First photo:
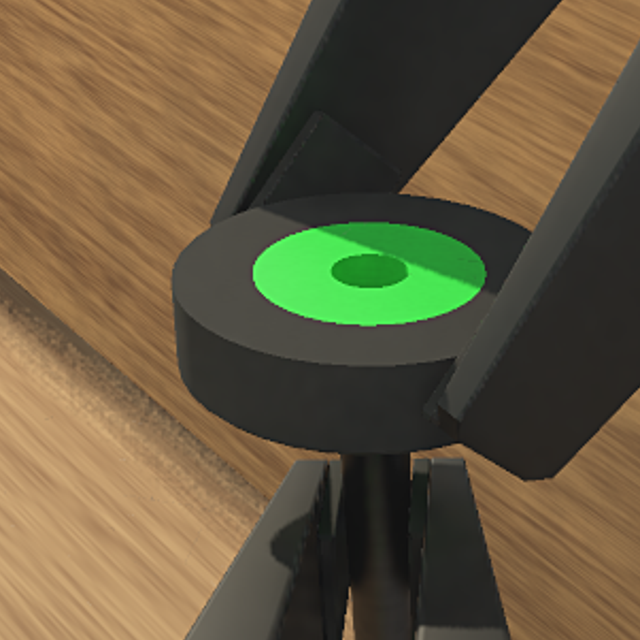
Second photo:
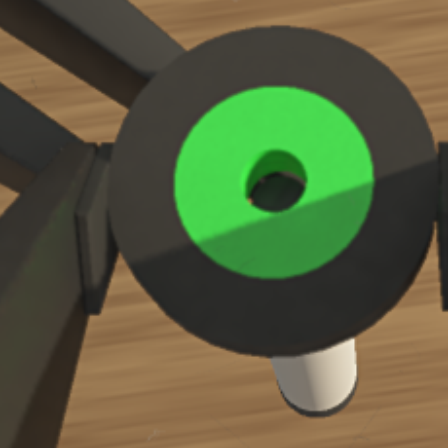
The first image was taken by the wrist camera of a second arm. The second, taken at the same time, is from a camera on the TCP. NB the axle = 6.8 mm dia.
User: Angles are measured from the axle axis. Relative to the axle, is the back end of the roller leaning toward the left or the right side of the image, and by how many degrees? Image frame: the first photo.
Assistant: Toward the right side, 3 degrees
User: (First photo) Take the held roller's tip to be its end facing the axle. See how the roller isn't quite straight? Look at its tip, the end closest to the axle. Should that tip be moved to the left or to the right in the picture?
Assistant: Right
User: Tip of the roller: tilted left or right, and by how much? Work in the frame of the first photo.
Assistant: Left by 3°
